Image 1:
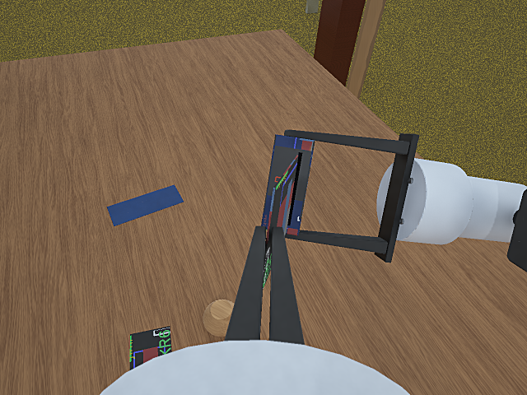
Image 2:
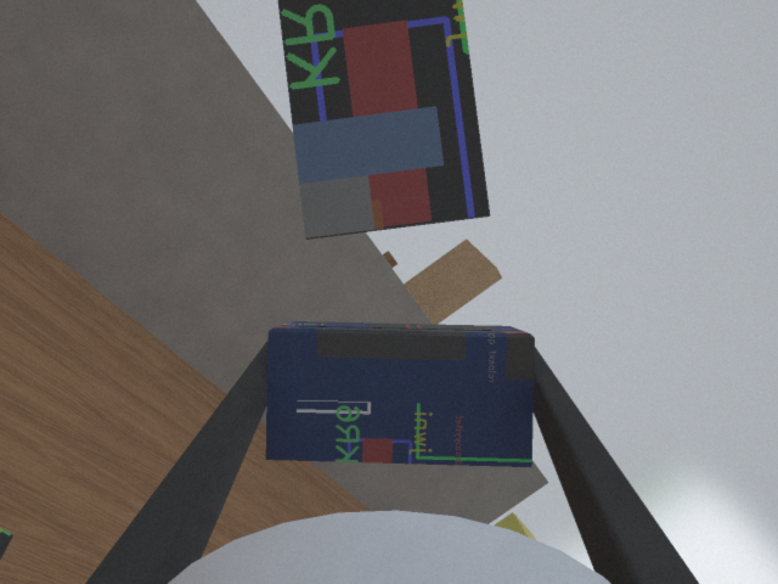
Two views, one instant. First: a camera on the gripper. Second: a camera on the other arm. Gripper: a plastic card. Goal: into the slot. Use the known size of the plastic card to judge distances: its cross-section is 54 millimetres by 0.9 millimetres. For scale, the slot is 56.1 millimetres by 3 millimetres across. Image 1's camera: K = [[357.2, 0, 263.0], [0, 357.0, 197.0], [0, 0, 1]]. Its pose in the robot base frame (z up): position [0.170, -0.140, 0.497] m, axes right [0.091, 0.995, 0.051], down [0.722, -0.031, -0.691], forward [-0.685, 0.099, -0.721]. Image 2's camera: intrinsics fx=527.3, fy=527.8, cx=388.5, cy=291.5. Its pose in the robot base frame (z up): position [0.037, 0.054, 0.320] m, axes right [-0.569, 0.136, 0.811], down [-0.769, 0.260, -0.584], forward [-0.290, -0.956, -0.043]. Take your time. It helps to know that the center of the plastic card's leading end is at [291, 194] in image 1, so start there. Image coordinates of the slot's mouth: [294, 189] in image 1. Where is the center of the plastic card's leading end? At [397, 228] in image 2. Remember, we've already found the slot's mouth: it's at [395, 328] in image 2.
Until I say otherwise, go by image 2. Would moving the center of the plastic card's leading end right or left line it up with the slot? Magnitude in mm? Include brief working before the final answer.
Tip at [397, 228], slot at [395, 328]
Gap along the axis ≈ 29.1 mm
Pushed straight in, it lands at [395, 328]
Its miss has a component of 0.6 px right
Scale that way ≈ 3.43 px/mm
Offset = 0.6 / 3.43 = 0.2 mm
=> 0.2 mm left

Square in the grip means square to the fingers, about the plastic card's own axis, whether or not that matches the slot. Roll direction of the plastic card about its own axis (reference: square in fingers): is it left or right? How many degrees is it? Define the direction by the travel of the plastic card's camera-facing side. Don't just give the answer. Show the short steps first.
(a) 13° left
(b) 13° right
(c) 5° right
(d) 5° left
Across its tip, its midline runs from [310, 239] to [485, 217]
Square in the fingers, that would run from [309, 237] to [483, 218]
So it's rolled about 5° left
=> d

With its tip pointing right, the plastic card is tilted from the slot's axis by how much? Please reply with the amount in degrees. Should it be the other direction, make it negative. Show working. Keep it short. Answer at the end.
Tip at [397, 228]
50 mm back along its center line: [377, 60]
If it were straight, that would be at [401, 55]
The difference has a component of 24.3 px left
At about 3.43 px/mm, that's 24.3 / 3.43 = 7.1 mm
Its back end leans asin(7.1 / 50) = 8° that way, so its tip points right
=> 8

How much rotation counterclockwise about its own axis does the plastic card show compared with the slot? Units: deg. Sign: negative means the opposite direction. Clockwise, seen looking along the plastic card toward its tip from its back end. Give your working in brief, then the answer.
Across its tip, its midline runs from [310, 239] to [485, 217]
Matched to the slot, that would run from [310, 239] to [485, 217]
So it's rolled about 0°
=> 0

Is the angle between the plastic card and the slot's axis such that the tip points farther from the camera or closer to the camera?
Closer

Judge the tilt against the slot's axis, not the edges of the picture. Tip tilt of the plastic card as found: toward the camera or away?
As found, the tip is tilted 3° toward the camera.
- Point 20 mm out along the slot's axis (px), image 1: [292, 193]
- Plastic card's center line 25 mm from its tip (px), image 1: [286, 205]
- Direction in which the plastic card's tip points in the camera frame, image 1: [0.21, -0.27, 0.94]
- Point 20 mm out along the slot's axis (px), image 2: [396, 259]
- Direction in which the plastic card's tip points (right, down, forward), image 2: [0.12, 0.99, -0.03]
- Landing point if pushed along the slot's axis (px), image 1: [294, 189]

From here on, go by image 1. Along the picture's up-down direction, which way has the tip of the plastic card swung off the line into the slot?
Upward

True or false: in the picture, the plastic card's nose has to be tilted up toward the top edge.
False
